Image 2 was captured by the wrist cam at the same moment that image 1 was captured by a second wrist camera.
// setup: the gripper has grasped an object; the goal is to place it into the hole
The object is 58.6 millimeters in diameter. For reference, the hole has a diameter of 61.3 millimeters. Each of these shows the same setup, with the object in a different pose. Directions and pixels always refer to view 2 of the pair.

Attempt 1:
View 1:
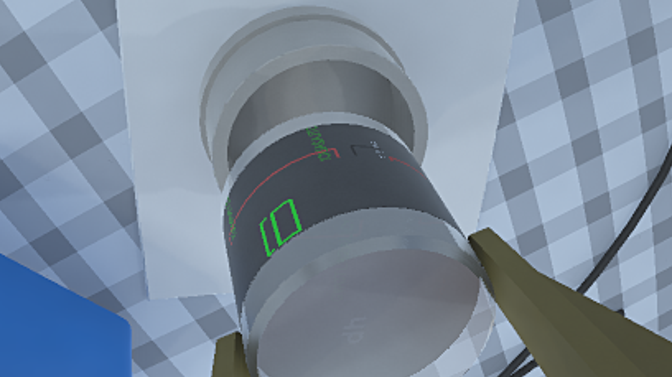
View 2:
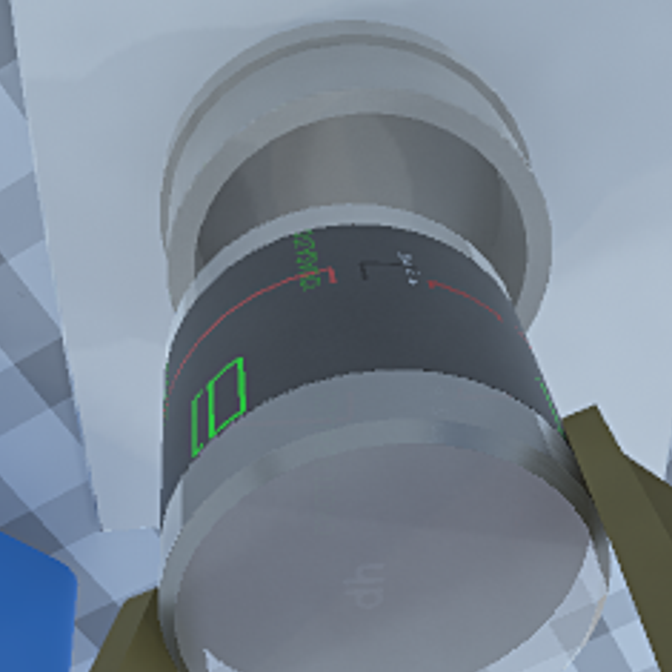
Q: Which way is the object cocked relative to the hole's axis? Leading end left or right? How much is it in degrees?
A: 0°

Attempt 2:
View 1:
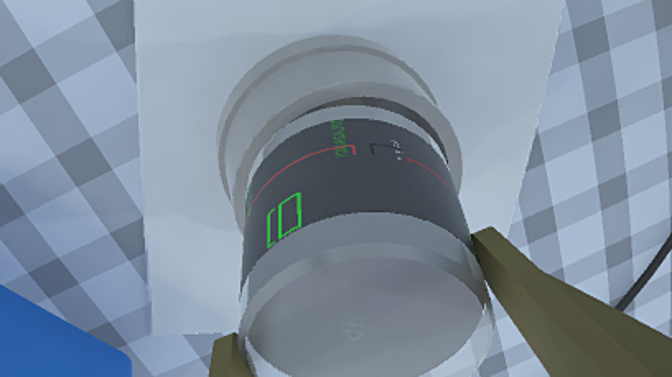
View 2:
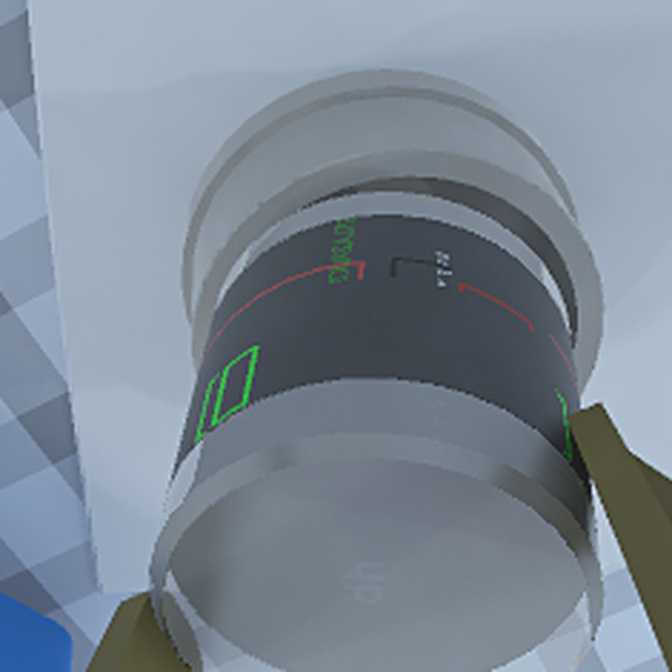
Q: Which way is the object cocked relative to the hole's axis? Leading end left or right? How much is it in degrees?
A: 10° right

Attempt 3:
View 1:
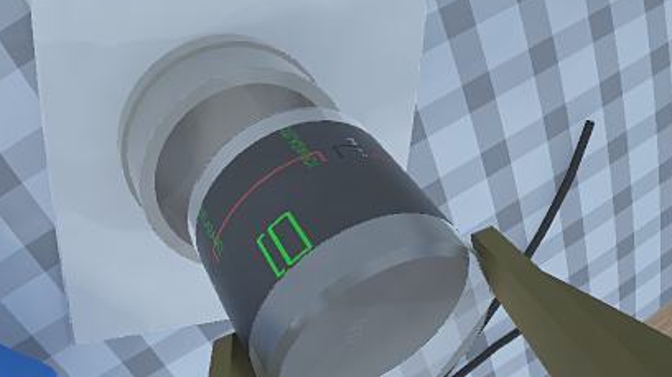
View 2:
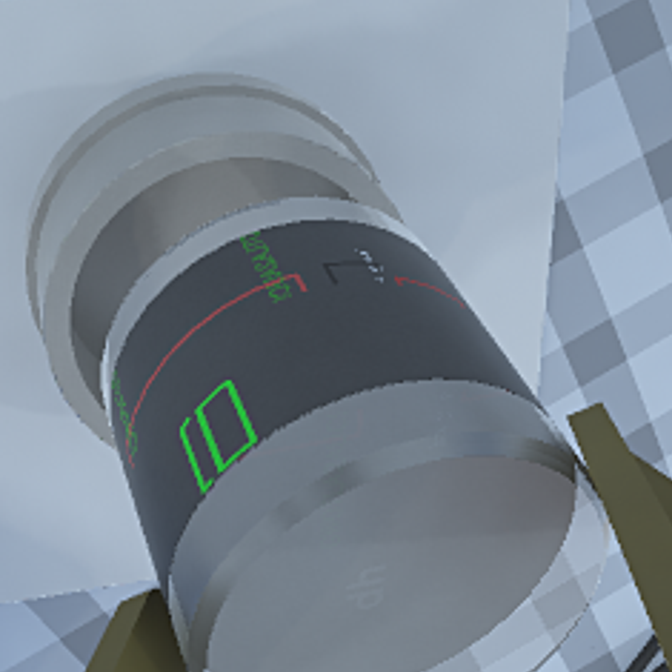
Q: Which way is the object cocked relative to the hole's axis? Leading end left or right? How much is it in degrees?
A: 0°

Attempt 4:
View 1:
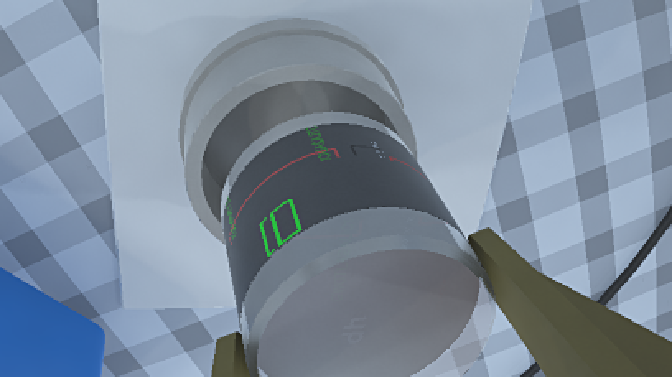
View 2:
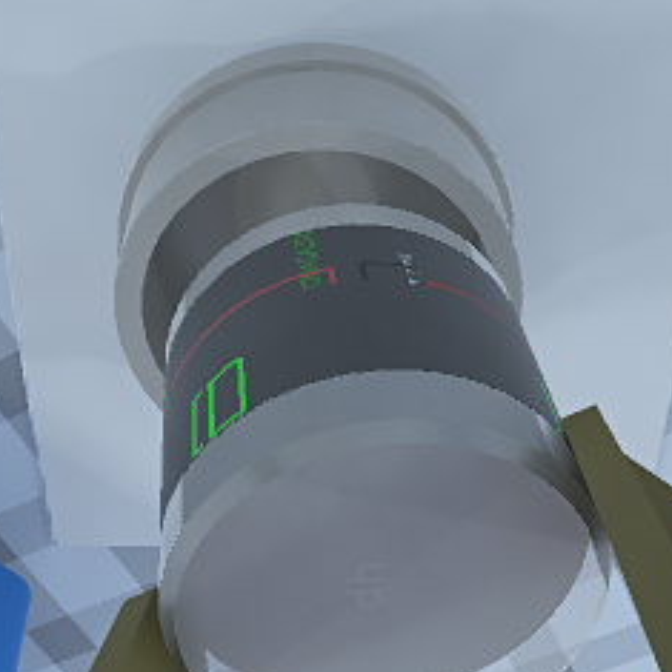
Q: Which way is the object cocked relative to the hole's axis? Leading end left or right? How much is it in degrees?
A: 4° left

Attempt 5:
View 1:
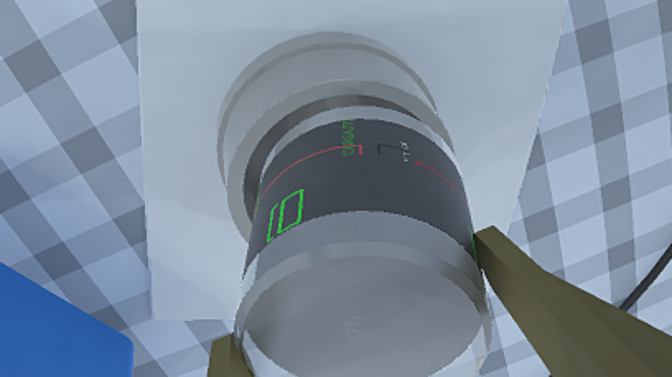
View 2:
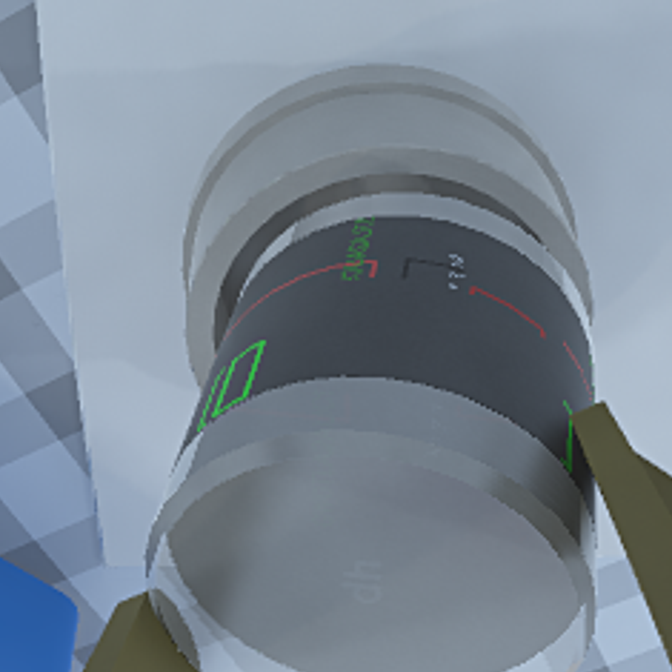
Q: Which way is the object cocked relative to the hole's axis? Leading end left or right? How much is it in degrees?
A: 11° right

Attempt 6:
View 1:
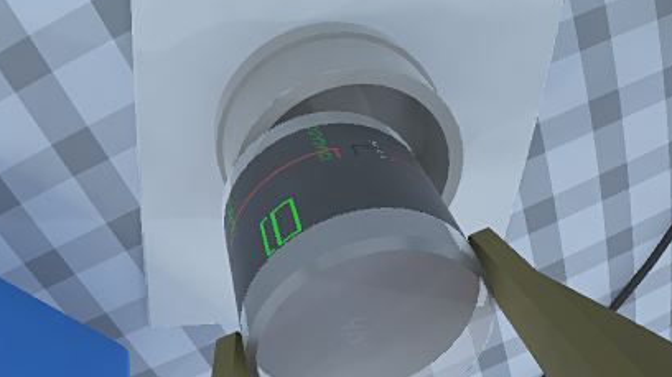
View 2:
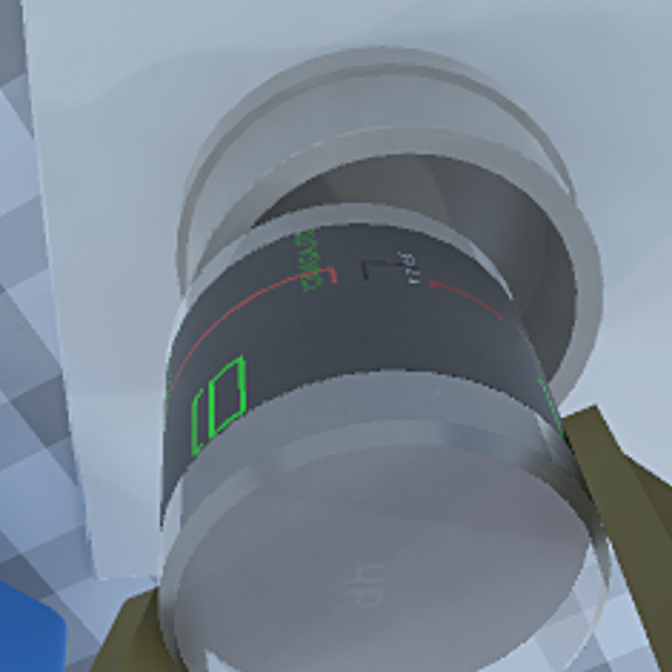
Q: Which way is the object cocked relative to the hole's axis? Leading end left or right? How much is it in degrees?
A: 0°
